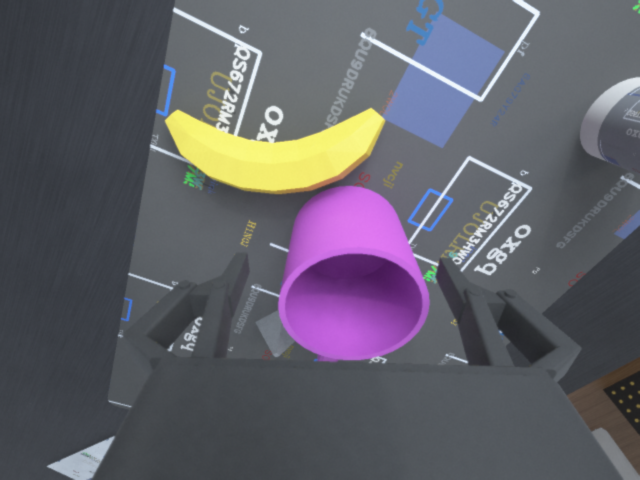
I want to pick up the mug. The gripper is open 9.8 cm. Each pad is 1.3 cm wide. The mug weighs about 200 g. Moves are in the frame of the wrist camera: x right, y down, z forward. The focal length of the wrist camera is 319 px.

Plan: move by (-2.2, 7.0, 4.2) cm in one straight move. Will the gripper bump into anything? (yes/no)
yes

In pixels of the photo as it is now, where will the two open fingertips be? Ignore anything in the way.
(228, 364) and (378, 369)

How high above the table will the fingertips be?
7.0 cm

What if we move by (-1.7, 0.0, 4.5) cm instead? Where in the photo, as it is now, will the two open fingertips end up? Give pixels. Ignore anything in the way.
(237, 257) and (385, 261)

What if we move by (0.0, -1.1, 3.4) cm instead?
(260, 241) and (417, 244)
